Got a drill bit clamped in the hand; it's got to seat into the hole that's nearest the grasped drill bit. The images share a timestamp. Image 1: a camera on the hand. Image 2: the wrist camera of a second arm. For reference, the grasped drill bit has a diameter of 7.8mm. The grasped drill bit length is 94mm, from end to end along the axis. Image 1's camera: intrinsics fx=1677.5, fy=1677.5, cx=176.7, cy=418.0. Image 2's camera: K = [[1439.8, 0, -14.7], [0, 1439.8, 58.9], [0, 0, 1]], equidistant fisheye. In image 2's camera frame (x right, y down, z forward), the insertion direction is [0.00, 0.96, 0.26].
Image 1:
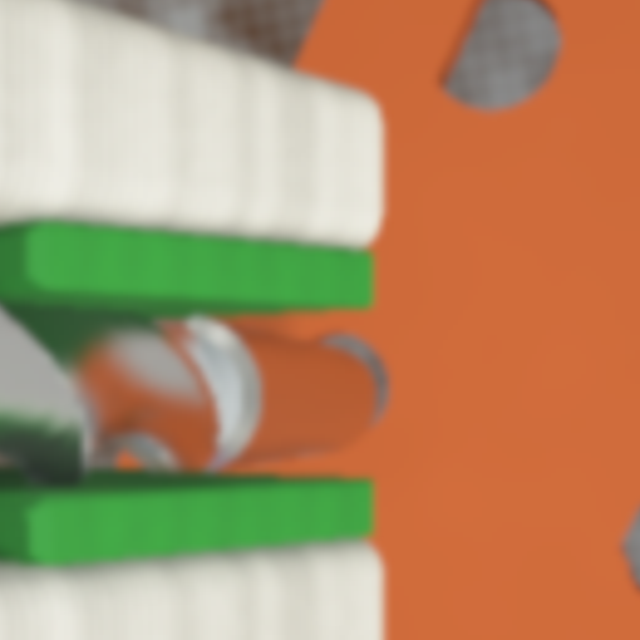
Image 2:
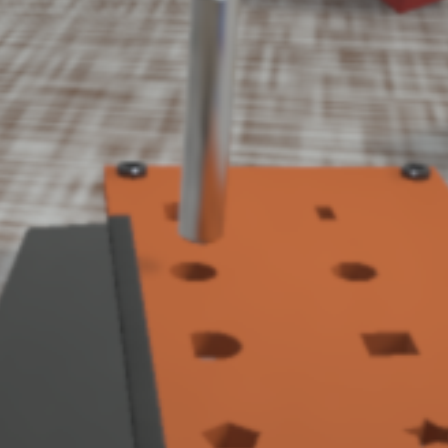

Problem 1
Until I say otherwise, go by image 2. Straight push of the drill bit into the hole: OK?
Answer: Not yet. Move the drill bit 0.9 mm left and 0.5 mm farther from the camera. Then slide it straight in.
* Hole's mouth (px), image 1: [334, 387]
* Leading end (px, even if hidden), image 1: [325, 399]
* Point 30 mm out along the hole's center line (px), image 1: [246, 383]
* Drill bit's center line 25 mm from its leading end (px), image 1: [254, 397]
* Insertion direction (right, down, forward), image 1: [0.26, -0.01, 0.96]
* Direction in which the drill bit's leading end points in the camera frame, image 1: [0.25, -0.01, 0.97]
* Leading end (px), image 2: [200, 237]
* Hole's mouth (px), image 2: [193, 271]
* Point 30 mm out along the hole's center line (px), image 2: [202, 102]
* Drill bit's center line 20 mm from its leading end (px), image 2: [207, 123]
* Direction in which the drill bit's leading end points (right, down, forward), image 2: [-0.01, 0.97, 0.26]
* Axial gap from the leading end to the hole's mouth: 6.6 mm
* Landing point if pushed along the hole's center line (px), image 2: [198, 273]
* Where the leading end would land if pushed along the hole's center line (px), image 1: [341, 399]
